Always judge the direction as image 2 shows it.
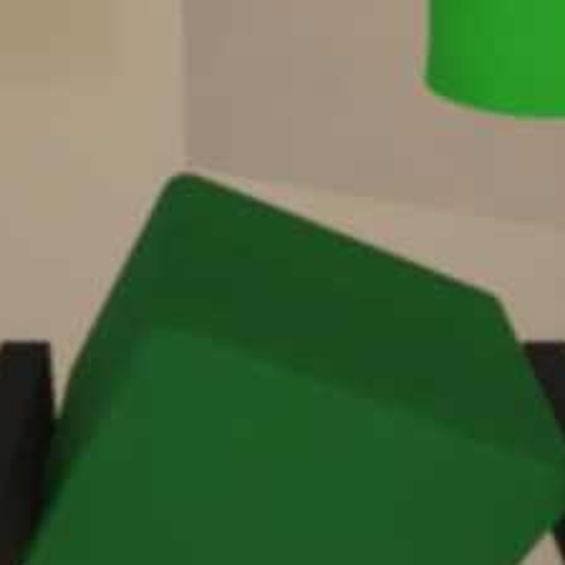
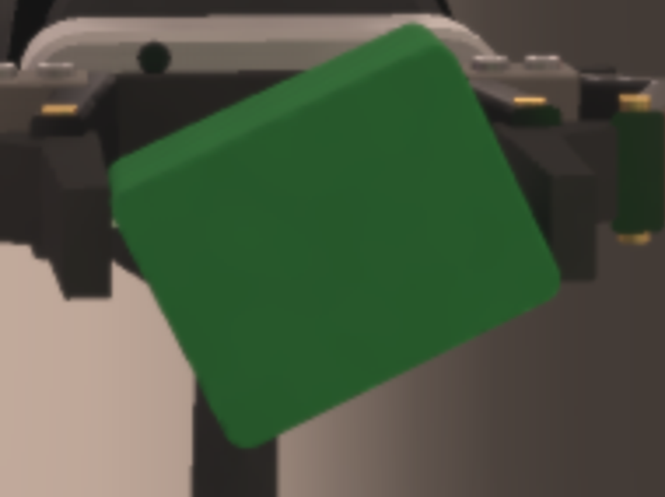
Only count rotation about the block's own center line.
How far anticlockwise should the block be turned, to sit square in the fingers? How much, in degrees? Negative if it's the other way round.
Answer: -25
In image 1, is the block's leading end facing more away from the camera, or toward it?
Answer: away
